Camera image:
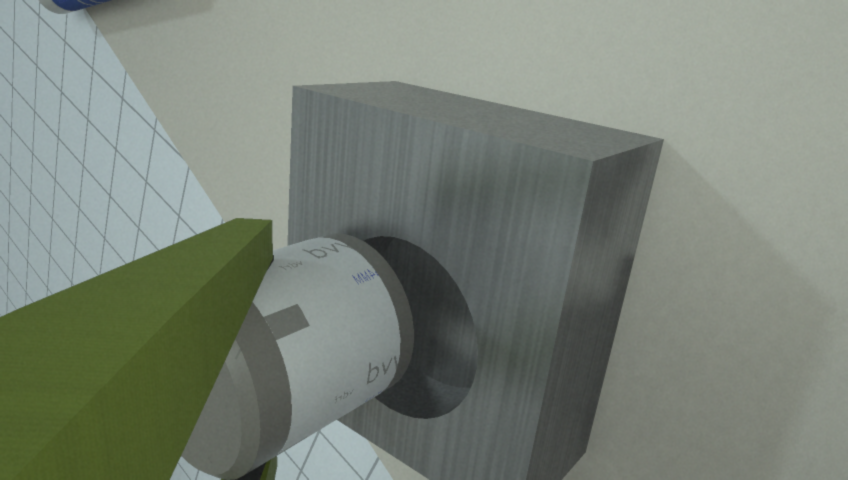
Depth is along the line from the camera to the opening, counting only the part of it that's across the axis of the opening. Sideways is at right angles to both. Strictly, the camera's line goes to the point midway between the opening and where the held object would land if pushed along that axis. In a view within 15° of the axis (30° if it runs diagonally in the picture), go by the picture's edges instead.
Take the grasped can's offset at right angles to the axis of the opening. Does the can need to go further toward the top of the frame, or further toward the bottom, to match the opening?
Further toward the bottom
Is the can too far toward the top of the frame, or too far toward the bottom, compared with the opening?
Too far toward the top
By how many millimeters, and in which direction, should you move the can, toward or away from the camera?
7.7 mm toward the camera
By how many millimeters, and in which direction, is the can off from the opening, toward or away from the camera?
7.7 mm away from the camera
